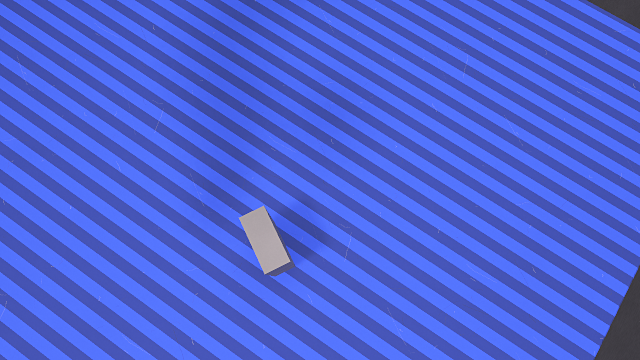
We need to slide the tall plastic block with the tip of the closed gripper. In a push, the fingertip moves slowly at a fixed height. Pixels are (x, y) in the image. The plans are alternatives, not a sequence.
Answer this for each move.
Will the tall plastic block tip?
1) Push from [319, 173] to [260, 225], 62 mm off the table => Yes.
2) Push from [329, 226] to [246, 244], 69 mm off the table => Yes.
